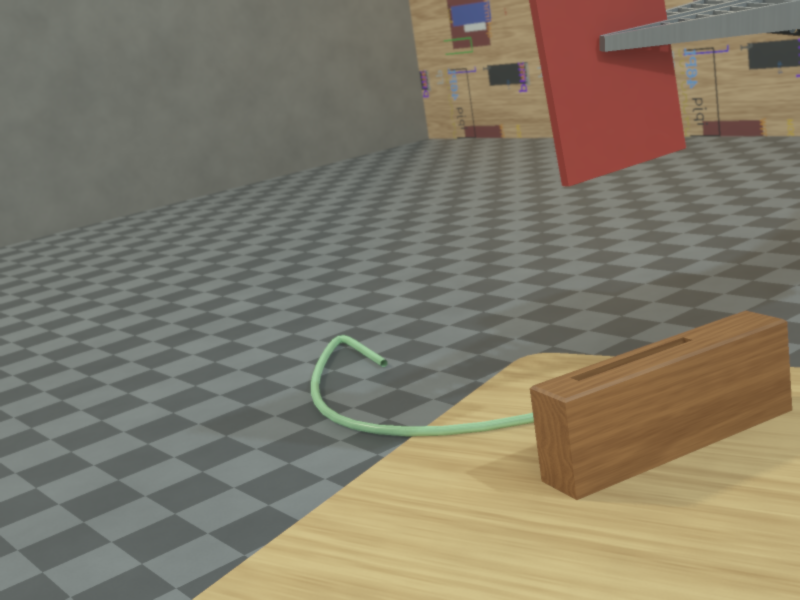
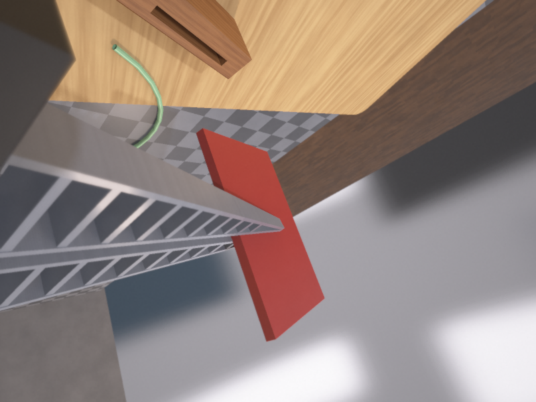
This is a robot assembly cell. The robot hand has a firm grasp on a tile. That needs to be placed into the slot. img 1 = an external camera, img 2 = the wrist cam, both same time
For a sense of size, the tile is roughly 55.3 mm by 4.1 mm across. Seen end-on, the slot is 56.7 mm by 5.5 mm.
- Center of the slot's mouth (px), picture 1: [632, 358]
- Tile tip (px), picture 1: [625, 166]
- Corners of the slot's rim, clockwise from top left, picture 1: [569, 377], [683, 337], [692, 340], [578, 381]
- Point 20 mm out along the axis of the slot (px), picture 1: [627, 309]
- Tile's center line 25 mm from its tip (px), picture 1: [614, 99]
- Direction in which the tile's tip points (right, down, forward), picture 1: [0.21, 0.94, 0.25]
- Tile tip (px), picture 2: [237, 143]
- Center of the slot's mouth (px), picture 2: [193, 40]
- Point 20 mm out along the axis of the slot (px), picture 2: [203, 66]
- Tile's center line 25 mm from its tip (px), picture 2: [253, 188]
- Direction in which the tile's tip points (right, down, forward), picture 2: [-0.35, -0.91, 0.22]
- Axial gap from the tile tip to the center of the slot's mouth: 75 mm
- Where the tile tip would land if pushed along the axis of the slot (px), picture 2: [195, 33]
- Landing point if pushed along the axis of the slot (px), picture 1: [644, 358]
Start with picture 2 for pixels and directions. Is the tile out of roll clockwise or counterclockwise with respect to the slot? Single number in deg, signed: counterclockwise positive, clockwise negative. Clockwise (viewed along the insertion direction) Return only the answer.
0
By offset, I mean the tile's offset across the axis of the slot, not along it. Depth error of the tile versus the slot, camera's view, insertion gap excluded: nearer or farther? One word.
nearer
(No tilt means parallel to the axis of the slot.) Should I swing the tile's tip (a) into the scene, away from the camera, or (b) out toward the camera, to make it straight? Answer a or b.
a
